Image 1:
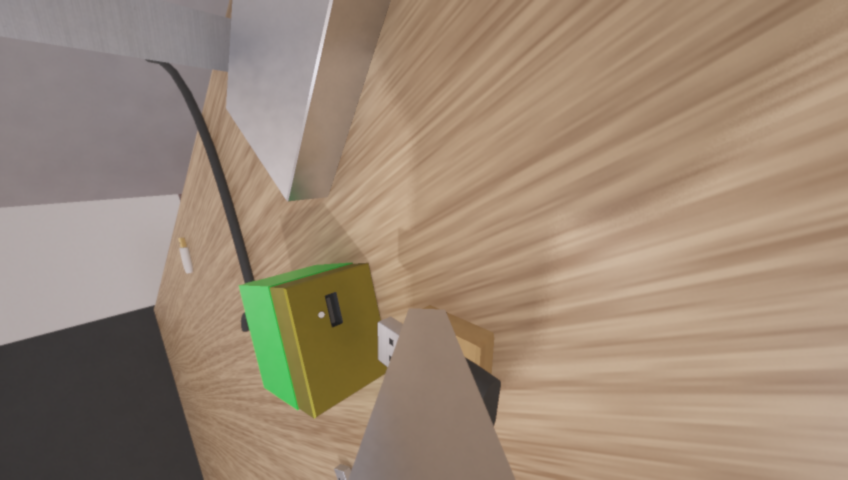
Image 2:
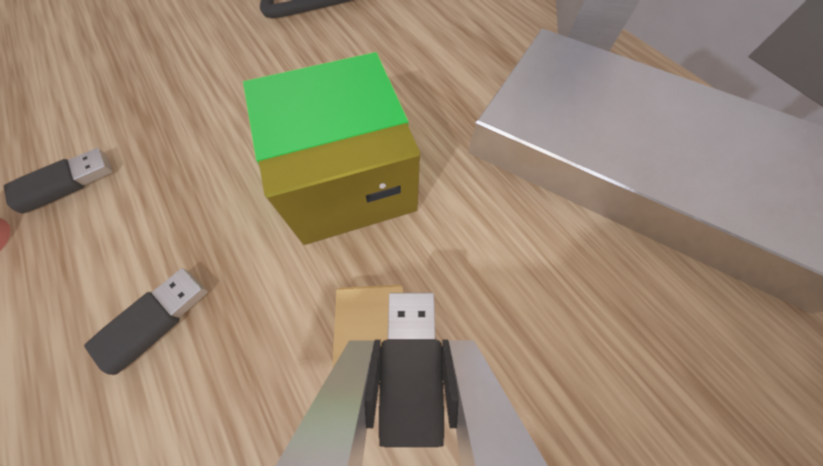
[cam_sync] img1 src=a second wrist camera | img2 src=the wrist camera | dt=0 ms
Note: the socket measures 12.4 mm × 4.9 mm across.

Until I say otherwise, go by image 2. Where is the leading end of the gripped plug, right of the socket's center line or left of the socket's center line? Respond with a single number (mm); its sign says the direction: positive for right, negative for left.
-2.4

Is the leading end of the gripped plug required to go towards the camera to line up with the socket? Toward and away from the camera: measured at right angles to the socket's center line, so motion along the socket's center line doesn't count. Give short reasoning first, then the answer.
Image 2: tip at (411, 294), socket at (383, 194)
Image 1: tip at (384, 337), socket at (334, 309)
Let g be the gap along the axis, d the offset away from image 2's camera, and s the offset to the right in image 2
s ≈ -2.4 mm
In image 2 it looks 28.1 mm out along the axis: 0.85 g + 0.53 d + 0.01 s = 28.1
In image 1 it looks 5.7 mm across the axis (down is positive): -0.53 d - 0.85 s = 5.7
Solving: g = 37.4 mm, d = -6.9 mm
Final answer: No

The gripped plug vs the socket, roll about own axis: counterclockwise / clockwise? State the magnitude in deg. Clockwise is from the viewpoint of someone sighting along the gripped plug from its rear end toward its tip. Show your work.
Across its tip, its midline runs from (389, 294) to (433, 294)
Matched to the socket, that would run from (389, 294) to (433, 294)
So it's rolled about 0°
Final answer: 0 degrees

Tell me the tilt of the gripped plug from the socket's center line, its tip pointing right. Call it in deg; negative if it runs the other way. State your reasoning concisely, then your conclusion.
Tip at (411, 294)
30 mm back along its center line: (411, 422)
If it were straight, that would be at (453, 414)
The difference has a component of 42.2 px left
At about 4.33 px/mm, that's 42.2 / 4.33 = 9.7 mm
Its rear end leans asin(9.7 / 30) = 19° that way, so its tip points right
Final answer: +19

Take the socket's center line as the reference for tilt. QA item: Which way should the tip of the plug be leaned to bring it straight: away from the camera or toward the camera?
The tip should be leaned 3° toward the camera.
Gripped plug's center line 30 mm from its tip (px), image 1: (472, 399)
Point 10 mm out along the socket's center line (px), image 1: (348, 311)
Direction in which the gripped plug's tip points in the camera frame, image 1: [-0.71, -0.24, 0.66]
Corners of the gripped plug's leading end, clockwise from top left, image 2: (388, 292), (434, 292), (432, 297), (390, 297)
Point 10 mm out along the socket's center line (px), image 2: (392, 218)
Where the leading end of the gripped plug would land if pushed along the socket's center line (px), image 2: (373, 185)
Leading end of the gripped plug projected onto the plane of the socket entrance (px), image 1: (319, 324)

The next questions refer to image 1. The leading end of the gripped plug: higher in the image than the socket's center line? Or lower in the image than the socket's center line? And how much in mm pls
Lower, 5.9 mm
